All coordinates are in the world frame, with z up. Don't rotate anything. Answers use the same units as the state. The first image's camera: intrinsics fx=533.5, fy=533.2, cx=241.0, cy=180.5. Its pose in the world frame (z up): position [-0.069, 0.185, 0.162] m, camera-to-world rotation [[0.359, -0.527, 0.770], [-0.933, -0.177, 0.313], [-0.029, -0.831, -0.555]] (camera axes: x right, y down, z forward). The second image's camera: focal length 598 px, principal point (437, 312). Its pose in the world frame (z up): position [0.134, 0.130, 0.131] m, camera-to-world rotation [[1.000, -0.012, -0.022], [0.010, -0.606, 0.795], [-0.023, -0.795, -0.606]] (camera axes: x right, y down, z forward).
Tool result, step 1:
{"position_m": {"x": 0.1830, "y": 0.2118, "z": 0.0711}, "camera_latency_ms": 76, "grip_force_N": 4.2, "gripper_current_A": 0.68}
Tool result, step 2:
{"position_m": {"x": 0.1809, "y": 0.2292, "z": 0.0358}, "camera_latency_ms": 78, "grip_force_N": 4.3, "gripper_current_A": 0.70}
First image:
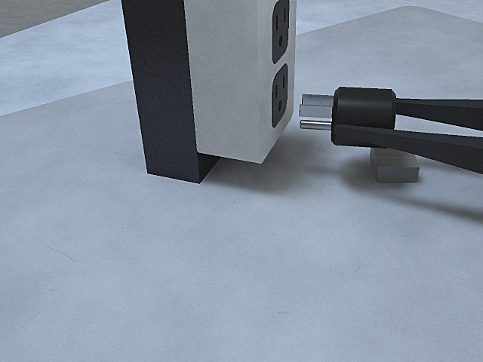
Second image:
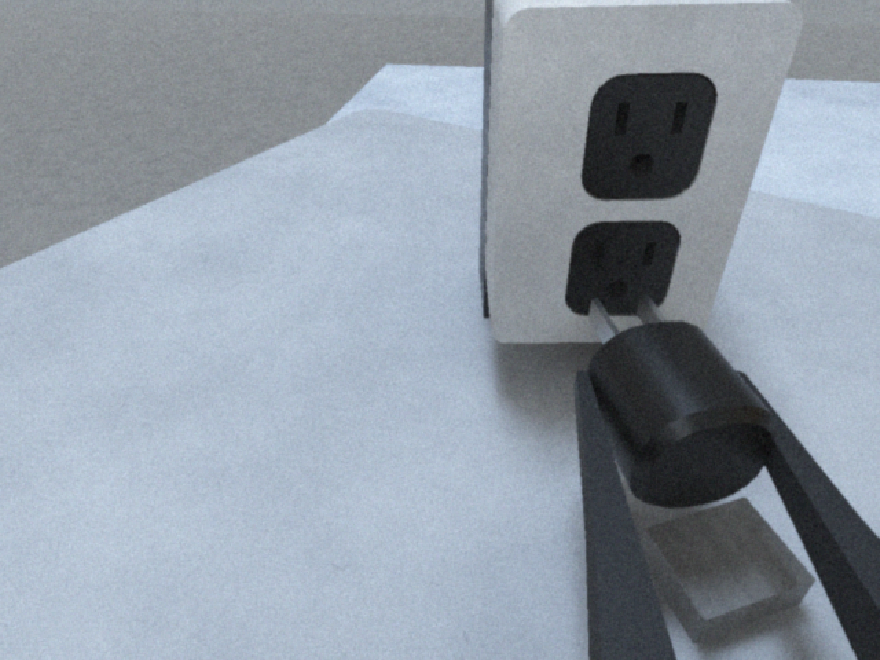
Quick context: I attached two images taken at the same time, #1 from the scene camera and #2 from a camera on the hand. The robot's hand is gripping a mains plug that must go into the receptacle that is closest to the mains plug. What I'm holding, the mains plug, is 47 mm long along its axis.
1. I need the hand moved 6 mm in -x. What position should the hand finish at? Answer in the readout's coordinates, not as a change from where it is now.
{"x": 0.1749, "y": 0.2292, "z": 0.0358}

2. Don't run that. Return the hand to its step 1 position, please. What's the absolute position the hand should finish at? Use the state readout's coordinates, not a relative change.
{"x": 0.1830, "y": 0.2118, "z": 0.0711}
